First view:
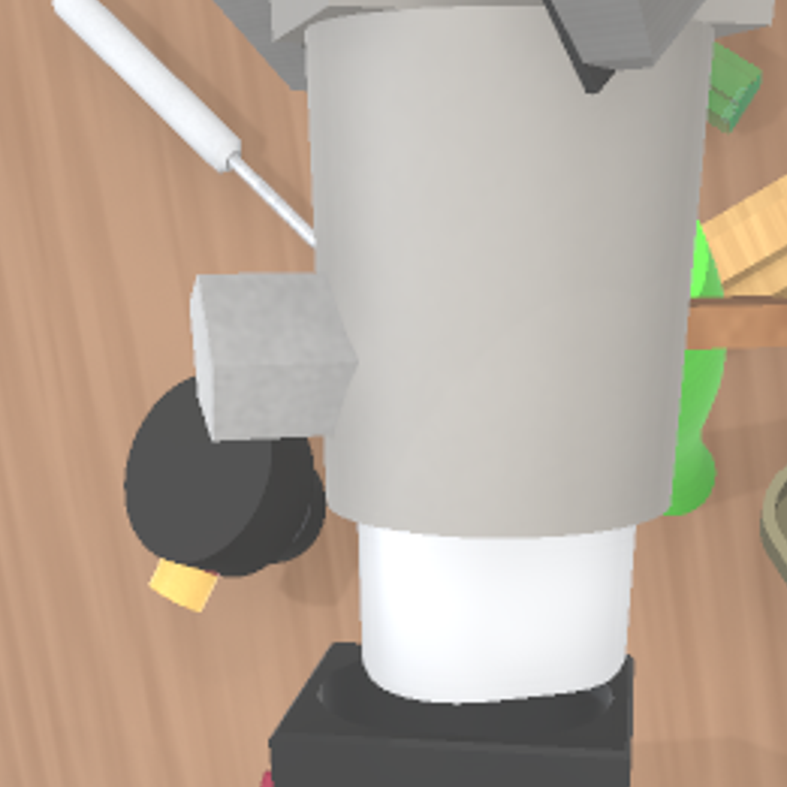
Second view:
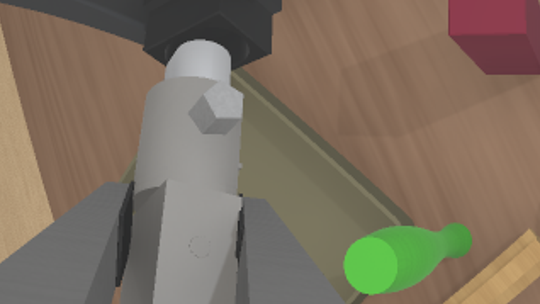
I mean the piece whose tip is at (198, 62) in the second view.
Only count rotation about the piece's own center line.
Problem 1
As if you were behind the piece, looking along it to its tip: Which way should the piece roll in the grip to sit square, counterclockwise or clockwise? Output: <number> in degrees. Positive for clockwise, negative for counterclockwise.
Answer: -20
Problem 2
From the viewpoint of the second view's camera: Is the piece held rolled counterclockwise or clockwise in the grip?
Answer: Clockwise
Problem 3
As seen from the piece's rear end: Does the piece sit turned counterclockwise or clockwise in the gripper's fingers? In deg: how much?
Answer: 20° clockwise
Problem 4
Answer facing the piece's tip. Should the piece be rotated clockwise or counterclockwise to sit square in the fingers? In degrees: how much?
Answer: 20° clockwise
